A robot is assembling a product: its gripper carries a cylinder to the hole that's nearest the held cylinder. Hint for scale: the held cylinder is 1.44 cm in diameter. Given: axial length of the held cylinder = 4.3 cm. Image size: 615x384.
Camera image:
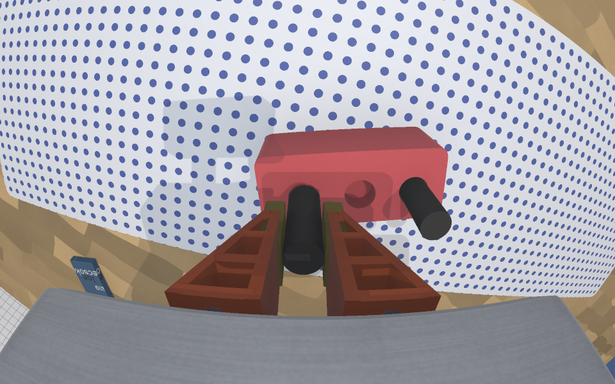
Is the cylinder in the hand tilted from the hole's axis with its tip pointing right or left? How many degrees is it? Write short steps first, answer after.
Tip at (304, 199)
30 mm back along its center line: (303, 237)
If it were straight, that would be at (303, 237)
The difference has a component of 0.1 px left
At about 2.69 px/mm, that's 0.1 / 2.69 = 0.0 mm
Its rear end leans asin(0.0 / 30) = 0° that way
So: 0°
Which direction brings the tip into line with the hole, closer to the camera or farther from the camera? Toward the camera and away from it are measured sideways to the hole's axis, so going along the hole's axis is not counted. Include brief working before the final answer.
Tip at (304, 199), hole at (303, 197)
Gap along the axis ≈ 8.0 mm
Pushed straight in, it lands at (304, 191)
Its miss has a component of 6.5 px closer to the camera
Scale that way ≈ 1.84 px/mm
Offset = 6.5 / 1.84 = 3.5 mm
So: Farther
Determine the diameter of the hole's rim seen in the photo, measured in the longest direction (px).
32
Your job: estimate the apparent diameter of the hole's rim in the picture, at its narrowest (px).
28
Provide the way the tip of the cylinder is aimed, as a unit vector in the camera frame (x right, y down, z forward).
[0.00, -0.45, 0.89]
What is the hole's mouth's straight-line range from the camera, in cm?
14.9 cm
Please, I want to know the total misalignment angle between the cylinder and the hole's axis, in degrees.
0
